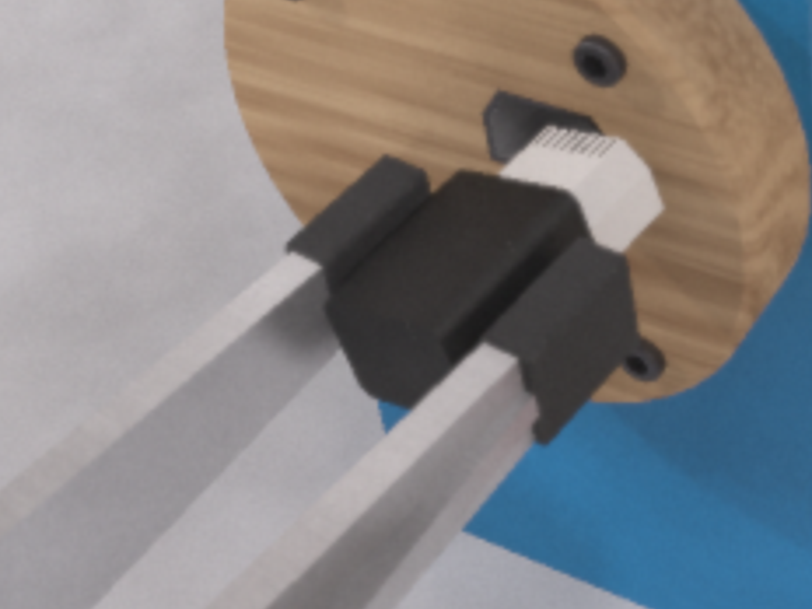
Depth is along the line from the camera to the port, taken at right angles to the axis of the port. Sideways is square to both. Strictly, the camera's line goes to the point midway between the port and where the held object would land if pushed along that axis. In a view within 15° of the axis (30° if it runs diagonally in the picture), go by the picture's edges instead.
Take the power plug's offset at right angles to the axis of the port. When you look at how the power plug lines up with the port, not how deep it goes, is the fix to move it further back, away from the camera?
Yes

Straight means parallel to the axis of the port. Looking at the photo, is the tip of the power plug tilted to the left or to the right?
To the right.

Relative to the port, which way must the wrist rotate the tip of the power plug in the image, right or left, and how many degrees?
Left, 4 degrees

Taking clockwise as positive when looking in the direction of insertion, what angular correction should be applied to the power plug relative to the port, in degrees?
14°

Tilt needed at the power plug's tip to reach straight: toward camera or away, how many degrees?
Away, 4°

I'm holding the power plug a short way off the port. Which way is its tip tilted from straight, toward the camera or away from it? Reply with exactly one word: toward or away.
toward

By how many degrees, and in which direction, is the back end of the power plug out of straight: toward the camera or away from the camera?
4°, away from the camera

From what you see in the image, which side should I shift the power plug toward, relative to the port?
The left

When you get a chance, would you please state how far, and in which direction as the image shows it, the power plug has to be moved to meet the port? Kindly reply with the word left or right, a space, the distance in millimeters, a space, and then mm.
left 6.5 mm

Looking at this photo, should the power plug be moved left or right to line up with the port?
It should be moved left.
